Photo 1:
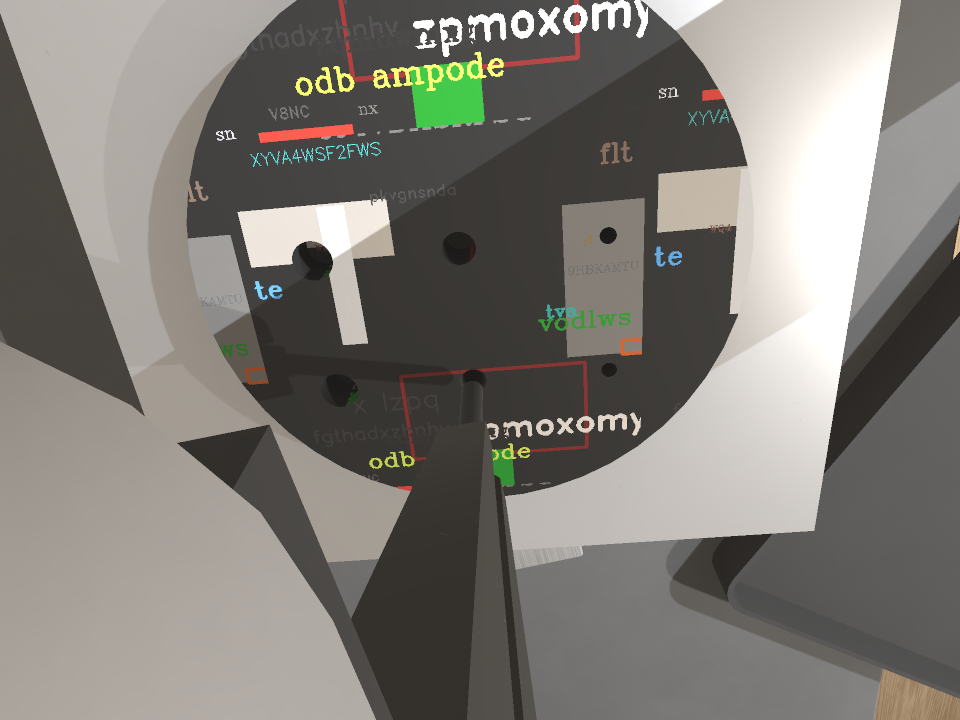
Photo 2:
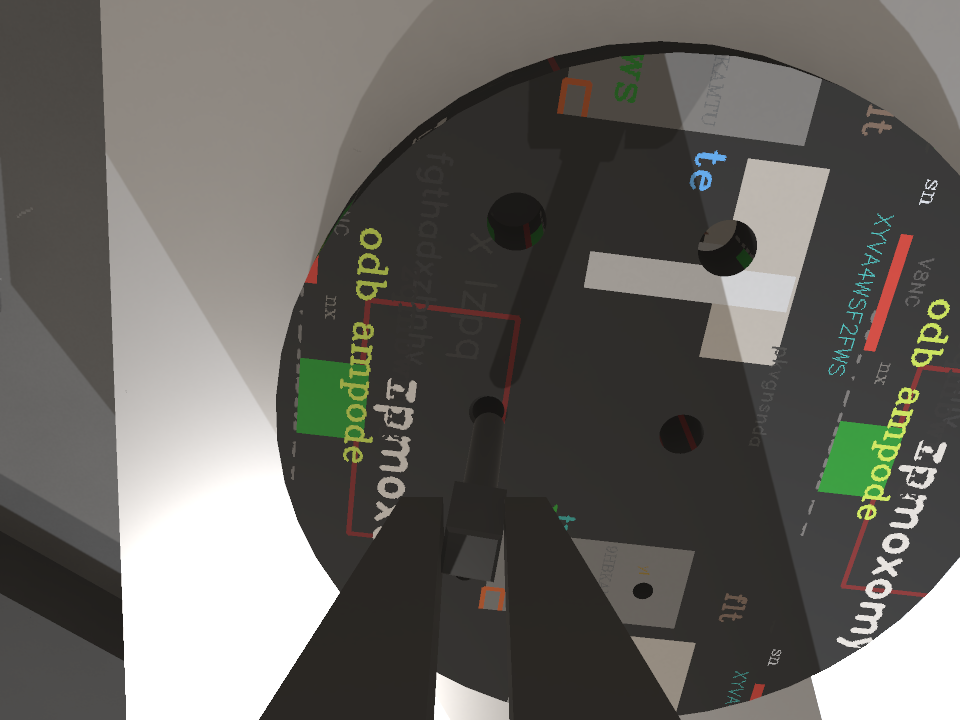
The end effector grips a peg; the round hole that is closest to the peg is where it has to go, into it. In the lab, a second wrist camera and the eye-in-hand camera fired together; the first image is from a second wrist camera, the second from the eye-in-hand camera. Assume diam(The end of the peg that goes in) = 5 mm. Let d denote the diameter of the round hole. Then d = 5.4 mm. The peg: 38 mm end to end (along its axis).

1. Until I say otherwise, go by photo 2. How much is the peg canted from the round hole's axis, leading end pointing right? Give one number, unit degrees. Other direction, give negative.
+4
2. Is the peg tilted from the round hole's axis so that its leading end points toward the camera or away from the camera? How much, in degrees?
1° away
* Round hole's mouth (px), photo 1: (472, 380)
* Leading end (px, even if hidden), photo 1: (472, 388)
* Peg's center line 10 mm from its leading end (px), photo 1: (471, 412)
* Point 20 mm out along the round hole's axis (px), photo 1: (471, 422)
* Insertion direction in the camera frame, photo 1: [0.01, -0.43, 0.90]
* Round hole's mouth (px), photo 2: (488, 412)
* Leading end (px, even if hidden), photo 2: (489, 424)
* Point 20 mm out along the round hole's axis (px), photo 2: (489, 473)
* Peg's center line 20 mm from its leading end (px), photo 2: (480, 486)
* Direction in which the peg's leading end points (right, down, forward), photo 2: [0.07, -0.40, 0.92]
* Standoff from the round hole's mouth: 0.45 cm
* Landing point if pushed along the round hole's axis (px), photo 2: (489, 412)
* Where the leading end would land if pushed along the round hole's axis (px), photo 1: (472, 379)
